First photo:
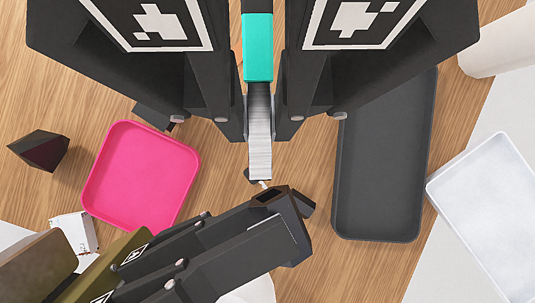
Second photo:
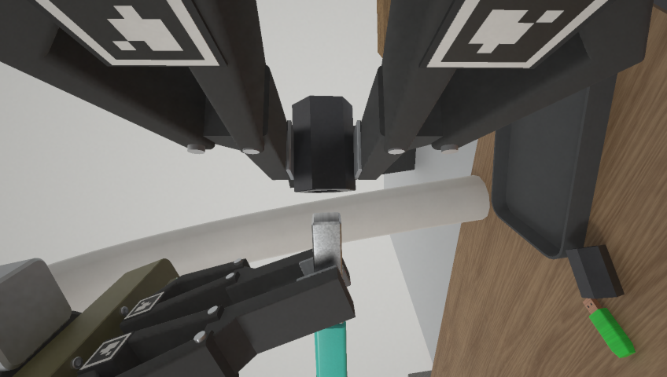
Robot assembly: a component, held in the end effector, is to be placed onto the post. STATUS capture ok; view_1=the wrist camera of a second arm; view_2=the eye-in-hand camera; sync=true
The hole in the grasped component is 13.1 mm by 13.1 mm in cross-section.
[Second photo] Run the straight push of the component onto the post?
No. Tilt the component's tail end 21.2° closer to the camera, pivoting on its leading end. Turn it 22.1° counterclockwise, as seen from its tail end. Shift the component 4.3 mm closer to the camera. Then push it straight on.
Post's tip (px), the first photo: [260, 177]
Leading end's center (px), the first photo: [268, 195]
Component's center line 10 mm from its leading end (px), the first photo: [275, 210]
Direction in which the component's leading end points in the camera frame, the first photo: [-0.38, -0.91, -0.17]
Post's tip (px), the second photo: [326, 216]
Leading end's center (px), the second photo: [325, 191]
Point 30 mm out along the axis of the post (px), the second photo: [323, 149]
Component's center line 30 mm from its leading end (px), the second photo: [323, 125]
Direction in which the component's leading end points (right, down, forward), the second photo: [0.03, 1.00, -0.08]
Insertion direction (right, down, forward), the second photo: [0.03, 0.96, 0.29]
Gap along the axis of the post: 10.4 mm
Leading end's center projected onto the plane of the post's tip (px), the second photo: [326, 213]
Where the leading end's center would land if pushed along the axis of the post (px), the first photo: [268, 177]
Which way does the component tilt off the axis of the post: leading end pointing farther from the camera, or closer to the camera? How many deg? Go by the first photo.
Closer, 0.3°
